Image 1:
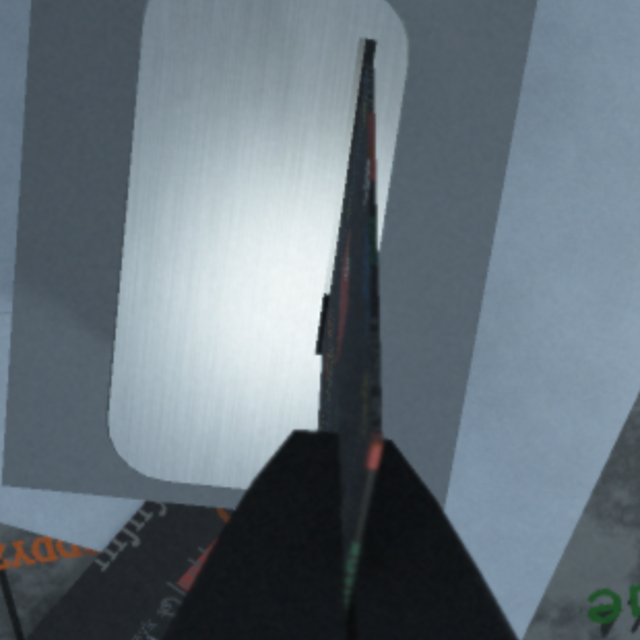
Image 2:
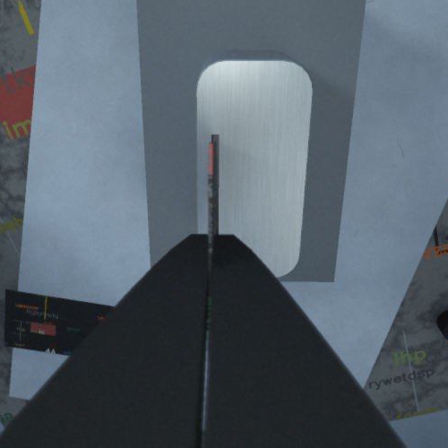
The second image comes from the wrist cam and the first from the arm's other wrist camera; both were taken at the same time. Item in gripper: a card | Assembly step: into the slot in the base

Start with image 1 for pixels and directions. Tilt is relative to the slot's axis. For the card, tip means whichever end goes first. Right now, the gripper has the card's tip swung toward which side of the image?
Right
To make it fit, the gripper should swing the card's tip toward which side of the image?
Left
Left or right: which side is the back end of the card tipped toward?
Left
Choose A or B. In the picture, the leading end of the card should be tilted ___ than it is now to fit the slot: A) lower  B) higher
A
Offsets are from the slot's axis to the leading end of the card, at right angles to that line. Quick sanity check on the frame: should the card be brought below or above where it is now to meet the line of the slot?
Below
